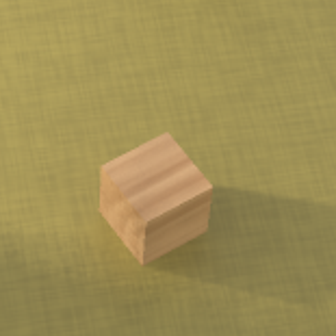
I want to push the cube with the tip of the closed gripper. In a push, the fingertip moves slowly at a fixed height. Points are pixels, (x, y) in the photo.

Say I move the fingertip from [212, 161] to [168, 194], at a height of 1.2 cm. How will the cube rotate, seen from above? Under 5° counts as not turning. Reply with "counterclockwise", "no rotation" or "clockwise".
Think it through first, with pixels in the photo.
In the photo, it goes mostly left.
The center of mass is at [154, 199]. Projected to the push's height, it's at [154, 204].
The push's line passes through the center of mass.
Pushing left, through the center of mass, slides it with almost no turn.
Answer: no rotation
